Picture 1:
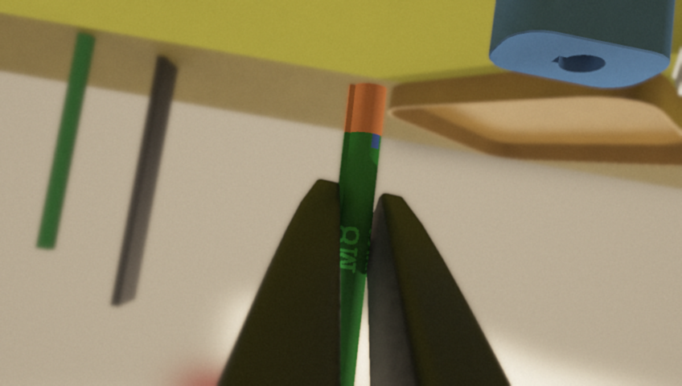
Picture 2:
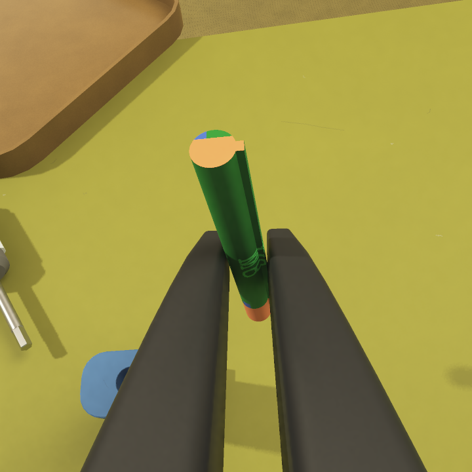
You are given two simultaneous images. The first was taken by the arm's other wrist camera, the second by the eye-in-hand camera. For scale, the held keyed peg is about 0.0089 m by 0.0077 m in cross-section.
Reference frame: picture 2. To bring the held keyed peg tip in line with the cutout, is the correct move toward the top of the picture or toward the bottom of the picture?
down
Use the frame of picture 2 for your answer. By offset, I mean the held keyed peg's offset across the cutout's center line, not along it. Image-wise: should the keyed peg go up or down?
Down
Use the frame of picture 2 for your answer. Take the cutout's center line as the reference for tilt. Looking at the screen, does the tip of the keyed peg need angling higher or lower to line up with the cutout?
Higher
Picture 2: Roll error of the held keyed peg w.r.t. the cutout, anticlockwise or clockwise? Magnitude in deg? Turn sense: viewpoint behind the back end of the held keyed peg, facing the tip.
2° clockwise
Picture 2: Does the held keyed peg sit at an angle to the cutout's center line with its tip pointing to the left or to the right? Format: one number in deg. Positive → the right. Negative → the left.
3
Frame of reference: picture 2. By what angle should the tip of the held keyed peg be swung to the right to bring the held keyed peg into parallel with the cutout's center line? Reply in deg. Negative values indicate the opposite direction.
-3
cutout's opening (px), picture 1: (581, 64)
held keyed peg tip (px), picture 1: (370, 87)
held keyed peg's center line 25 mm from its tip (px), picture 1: (358, 193)
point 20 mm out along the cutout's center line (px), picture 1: (571, 158)
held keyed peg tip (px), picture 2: (258, 309)
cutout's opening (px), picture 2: (130, 381)
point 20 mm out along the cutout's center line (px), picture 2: (108, 370)
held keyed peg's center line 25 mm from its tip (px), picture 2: (249, 276)
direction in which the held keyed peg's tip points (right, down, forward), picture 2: [0.14, 0.48, 0.87]
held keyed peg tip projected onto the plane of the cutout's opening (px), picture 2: (259, 315)
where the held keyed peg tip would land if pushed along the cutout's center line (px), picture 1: (375, 59)
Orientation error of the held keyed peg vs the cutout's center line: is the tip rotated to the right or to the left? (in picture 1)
left
